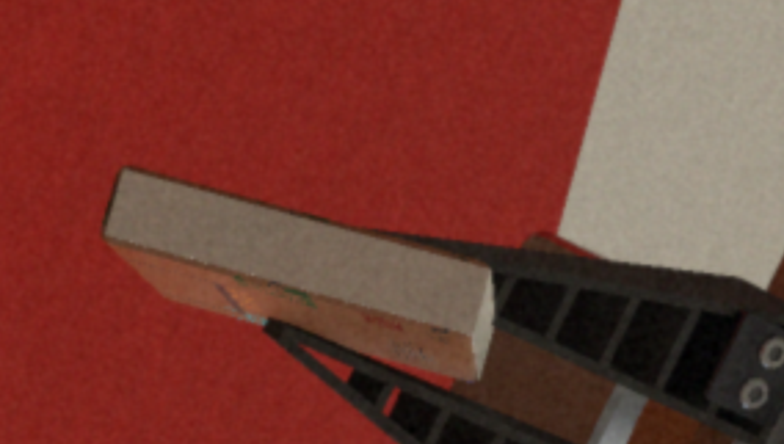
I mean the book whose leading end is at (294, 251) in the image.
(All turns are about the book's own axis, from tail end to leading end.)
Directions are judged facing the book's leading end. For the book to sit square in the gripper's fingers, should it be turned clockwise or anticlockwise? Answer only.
clockwise
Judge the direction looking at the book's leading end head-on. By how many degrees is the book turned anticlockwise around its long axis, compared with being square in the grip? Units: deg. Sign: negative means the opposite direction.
11.2
